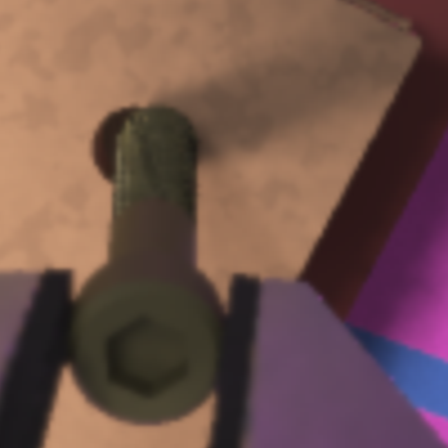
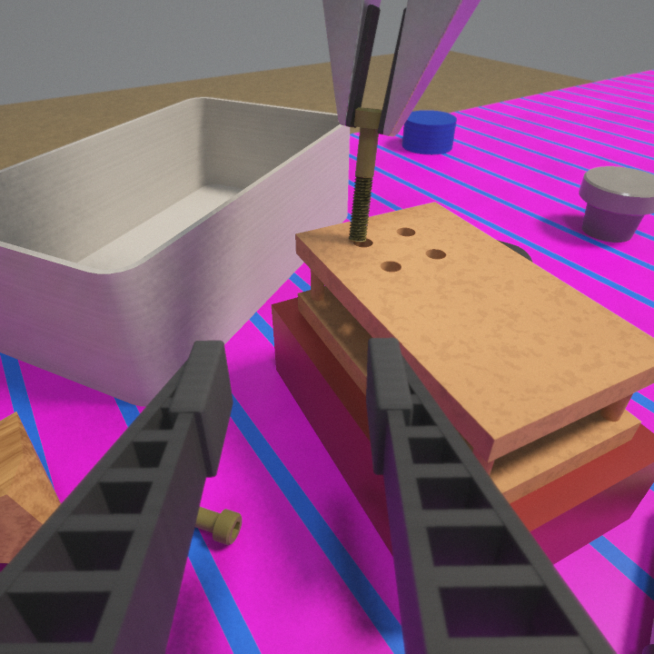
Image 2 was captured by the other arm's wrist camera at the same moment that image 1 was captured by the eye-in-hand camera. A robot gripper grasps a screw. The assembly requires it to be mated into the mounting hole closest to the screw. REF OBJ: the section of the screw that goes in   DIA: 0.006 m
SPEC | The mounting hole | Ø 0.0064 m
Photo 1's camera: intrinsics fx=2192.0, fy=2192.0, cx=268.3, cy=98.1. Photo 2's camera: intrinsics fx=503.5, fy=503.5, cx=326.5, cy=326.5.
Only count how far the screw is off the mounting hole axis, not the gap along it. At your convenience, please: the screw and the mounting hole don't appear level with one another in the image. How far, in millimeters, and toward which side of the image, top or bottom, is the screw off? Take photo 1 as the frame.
Toward the top, 1 mm

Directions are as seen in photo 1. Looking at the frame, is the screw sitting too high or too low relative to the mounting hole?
Too high

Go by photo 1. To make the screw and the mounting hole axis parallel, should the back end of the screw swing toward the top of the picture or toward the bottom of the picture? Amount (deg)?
13° up

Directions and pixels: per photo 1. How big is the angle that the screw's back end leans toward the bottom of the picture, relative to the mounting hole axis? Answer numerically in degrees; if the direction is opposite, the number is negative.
13

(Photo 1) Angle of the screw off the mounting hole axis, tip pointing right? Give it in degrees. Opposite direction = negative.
-3
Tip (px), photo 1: (158, 140)
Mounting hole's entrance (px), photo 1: (134, 148)
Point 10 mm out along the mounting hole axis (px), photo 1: (121, 164)
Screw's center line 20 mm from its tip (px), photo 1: (153, 238)
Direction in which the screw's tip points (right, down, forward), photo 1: [-0.03, -0.30, 0.95]
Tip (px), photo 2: (357, 239)
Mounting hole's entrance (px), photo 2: (363, 242)
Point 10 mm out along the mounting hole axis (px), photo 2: (364, 214)
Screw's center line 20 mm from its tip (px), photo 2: (364, 176)
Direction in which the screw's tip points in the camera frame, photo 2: [-0.08, 0.90, 0.43]
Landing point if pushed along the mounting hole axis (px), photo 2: (357, 241)
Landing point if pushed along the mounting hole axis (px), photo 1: (159, 139)

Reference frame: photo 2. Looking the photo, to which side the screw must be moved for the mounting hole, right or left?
Right

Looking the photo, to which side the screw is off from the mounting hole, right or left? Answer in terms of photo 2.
Left

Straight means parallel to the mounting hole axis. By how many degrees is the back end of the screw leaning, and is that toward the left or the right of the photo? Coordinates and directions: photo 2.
4°, toward the right.

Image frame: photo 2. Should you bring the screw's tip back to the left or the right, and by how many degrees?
The right, 4°
